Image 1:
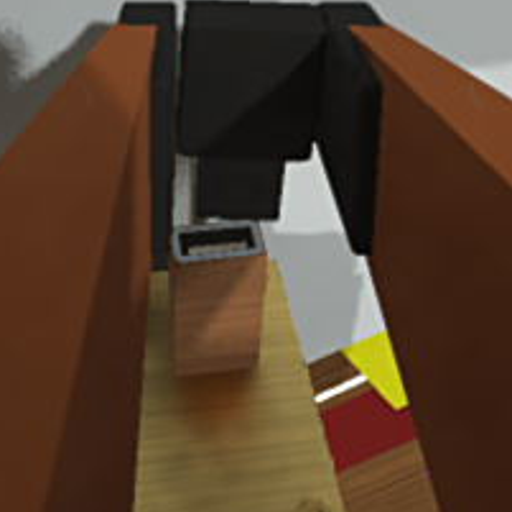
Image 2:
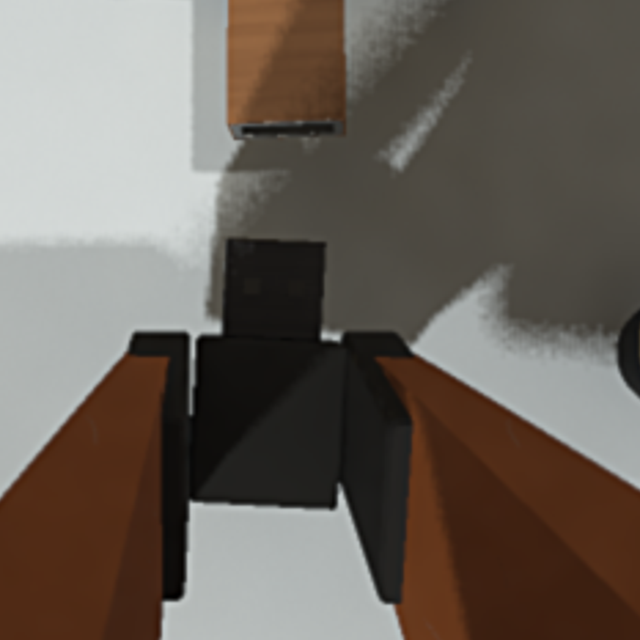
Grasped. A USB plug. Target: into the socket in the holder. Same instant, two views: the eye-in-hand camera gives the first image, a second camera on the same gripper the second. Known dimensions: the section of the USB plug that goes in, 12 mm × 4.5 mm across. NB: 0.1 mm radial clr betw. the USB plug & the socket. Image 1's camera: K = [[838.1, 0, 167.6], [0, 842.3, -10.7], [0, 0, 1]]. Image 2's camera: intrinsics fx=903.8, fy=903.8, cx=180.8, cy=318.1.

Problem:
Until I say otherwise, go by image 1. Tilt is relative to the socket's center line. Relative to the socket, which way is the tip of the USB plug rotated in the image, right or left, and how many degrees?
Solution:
Left, 2 degrees
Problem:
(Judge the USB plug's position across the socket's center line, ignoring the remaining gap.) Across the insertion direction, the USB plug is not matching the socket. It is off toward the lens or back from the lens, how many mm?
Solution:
Toward the lens, 8.1 mm.
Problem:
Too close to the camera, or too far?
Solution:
Too close.
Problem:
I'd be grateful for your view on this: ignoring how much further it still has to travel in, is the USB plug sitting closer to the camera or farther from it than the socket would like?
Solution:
closer
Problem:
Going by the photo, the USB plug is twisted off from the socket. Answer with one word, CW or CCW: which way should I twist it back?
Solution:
CCW
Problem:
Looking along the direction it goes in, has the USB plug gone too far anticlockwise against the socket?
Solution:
No
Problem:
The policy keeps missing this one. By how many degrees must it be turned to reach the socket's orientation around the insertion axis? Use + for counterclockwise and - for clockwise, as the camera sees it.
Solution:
8°
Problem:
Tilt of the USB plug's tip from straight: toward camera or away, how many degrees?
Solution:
Toward, 7°
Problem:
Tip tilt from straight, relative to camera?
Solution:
7° toward the camera.
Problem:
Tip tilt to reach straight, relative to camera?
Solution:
7° away from the camera.
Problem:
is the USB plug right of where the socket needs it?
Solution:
yes
